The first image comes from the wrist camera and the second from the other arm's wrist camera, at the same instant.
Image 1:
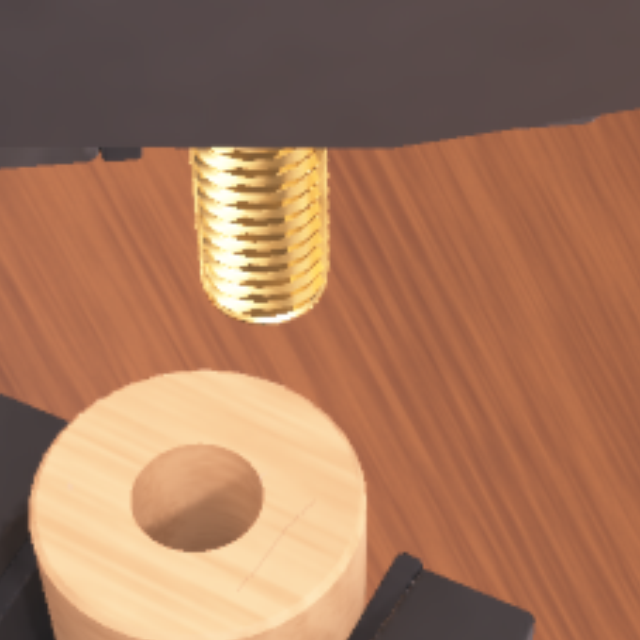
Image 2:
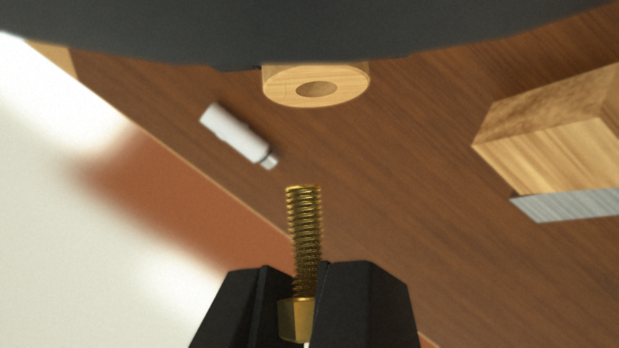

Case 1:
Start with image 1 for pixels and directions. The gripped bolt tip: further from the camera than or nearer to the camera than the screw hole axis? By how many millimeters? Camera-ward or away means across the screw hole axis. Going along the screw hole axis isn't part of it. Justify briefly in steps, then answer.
Image 1: tip at (265, 279), screw hole at (197, 497)
Image 2: tip at (303, 187), screw hole at (316, 89)
Let g be the gap along the axis, d the offset away from image 1's camera, and s the offset to the right in image 1
s ≈ 4.3 mm
In image 1 it looks 9.6 mm out along the axis: 0.59 g + 0.8 d - 0.03 s = 9.6
In image 2 it looks 15.8 mm out along the axis: 0.93 g + 0.32 d + 0.2 s = 15.8
Solving: g = 15.9 mm, d = 0.4 mm
Final answer: further, 0.4 mm
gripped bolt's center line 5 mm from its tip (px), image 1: (261, 201)
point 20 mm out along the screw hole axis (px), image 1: (167, 230)
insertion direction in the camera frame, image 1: [0.03, 0.53, 0.85]
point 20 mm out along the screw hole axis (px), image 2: (326, 207)
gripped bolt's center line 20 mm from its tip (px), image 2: (311, 312)
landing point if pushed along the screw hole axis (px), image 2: (296, 96)
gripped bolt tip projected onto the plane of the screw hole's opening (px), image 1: (276, 487)
